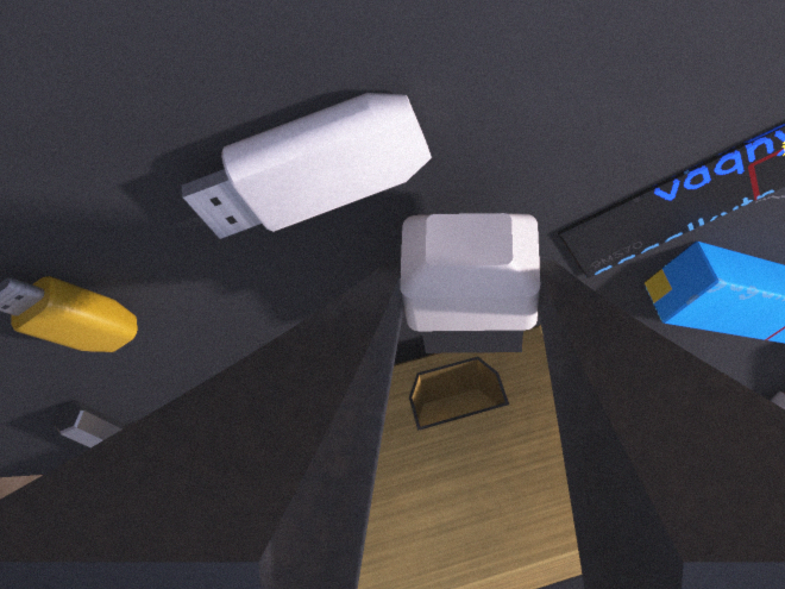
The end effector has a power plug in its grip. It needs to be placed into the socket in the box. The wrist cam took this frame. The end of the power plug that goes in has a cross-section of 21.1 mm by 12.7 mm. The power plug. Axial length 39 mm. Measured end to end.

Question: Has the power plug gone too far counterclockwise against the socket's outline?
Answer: No
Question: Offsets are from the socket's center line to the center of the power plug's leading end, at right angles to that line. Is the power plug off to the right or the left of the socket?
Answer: It's off to the right.
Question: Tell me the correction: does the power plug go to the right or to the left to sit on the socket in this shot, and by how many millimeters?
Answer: To the left, 4.8 millimeters
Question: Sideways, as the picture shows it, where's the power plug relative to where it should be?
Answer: Too far right
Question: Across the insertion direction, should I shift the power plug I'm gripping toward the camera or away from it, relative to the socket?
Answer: I should shift it toward the camera.
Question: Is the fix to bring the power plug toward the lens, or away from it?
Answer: Toward the lens, 3.7 mm.
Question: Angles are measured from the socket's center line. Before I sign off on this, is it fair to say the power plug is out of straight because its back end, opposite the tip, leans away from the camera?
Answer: No
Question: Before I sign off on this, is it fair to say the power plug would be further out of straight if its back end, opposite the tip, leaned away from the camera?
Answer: No
